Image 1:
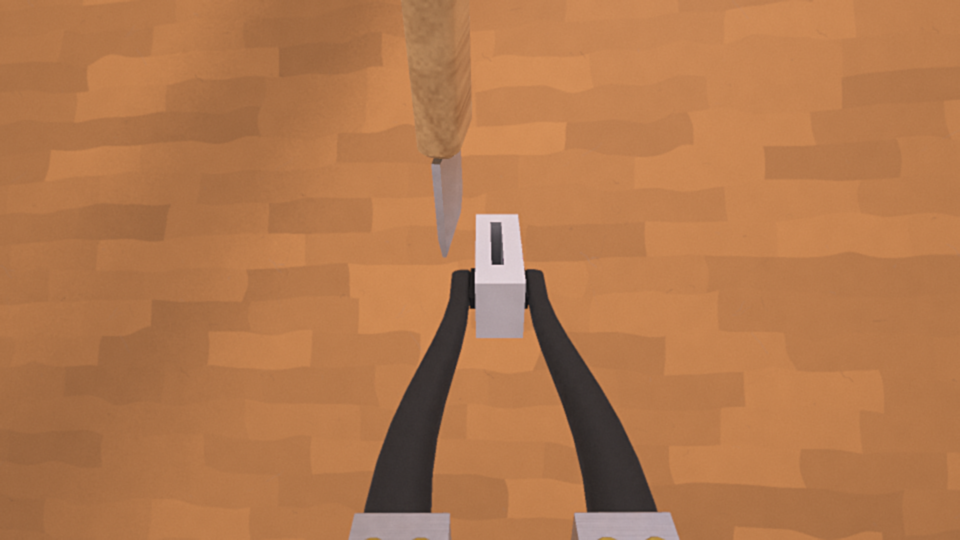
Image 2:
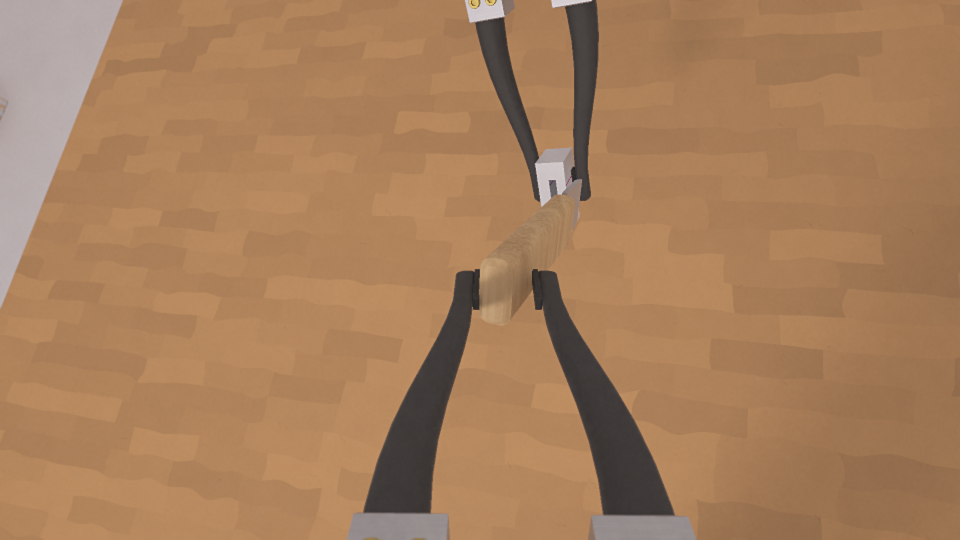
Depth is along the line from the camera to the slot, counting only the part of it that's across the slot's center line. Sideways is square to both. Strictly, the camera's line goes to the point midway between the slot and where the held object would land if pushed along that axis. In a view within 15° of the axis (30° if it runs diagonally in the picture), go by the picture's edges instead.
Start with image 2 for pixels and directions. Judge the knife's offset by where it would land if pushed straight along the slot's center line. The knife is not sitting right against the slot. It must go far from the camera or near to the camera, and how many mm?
Far from the camera, by 10.3 mm.

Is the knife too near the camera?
Yes

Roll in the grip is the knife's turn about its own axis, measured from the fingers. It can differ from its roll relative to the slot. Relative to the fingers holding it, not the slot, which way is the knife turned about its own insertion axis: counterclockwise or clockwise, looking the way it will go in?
Clockwise

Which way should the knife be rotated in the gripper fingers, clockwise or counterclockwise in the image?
Counterclockwise

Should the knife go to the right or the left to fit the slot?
It should go to the left.

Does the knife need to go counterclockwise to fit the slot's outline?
Yes

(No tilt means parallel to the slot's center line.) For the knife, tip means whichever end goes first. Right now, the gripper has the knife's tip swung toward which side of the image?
Right

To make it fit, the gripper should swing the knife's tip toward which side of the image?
Left

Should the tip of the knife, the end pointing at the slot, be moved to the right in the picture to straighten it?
No

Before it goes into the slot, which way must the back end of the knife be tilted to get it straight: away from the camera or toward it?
The back end must be tilted 9.0° away from the camera.

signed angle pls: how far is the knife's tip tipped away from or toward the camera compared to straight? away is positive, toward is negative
+9.0°
